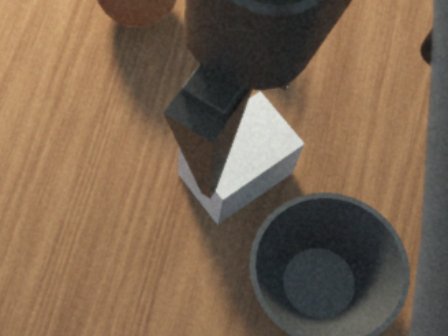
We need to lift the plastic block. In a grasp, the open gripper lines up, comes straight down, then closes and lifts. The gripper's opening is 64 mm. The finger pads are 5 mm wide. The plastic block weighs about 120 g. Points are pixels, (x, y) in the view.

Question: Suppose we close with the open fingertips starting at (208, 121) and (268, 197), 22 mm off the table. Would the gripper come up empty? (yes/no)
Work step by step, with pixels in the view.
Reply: Way in: clear.
The fingers overlap it by 26 mm from their tips.
Width at the pads: 43 mm
Once gripped, the pads press on it head-on.
Weight: about 120 g
Center of mass: (238, 159), 1 mm horizontally from the middle of where it's gripped
The pads can hold that.
Answer: no
